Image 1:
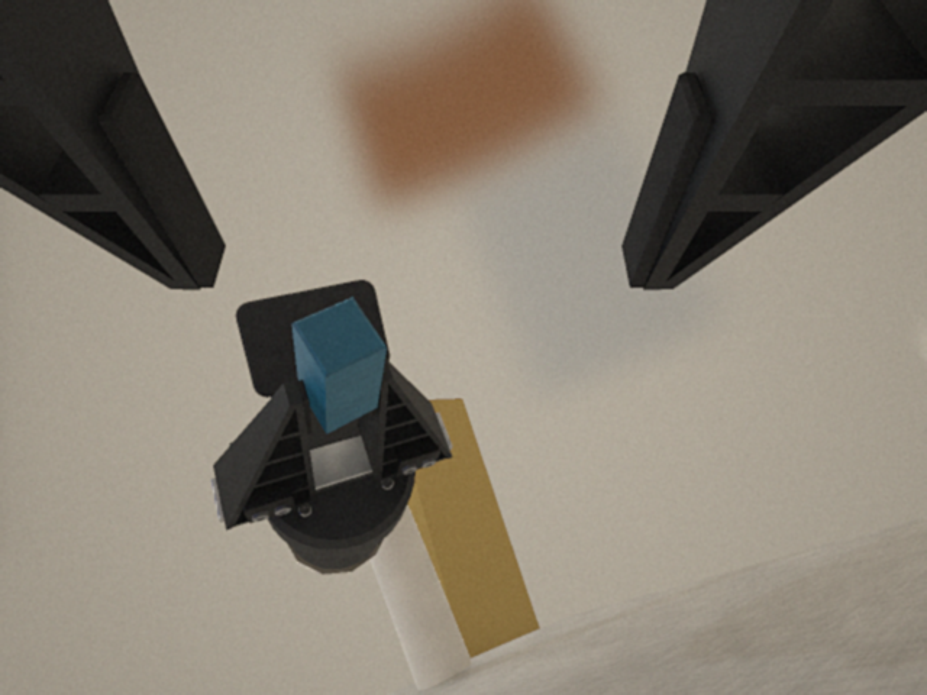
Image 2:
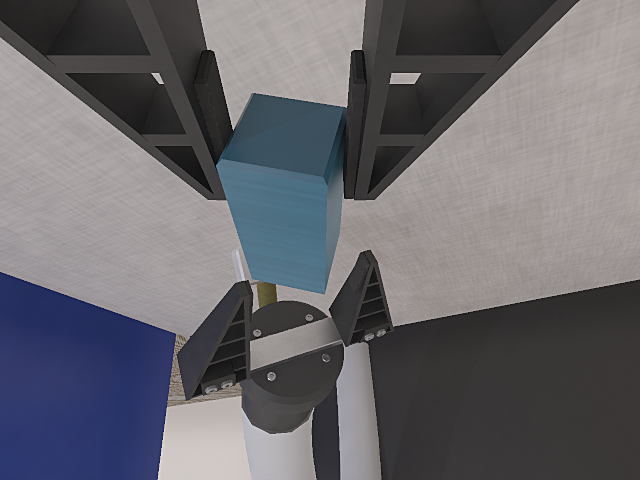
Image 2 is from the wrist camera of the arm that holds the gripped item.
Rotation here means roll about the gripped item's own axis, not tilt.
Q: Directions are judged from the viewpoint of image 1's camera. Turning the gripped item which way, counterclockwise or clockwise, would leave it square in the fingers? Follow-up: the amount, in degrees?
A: 13° clockwise
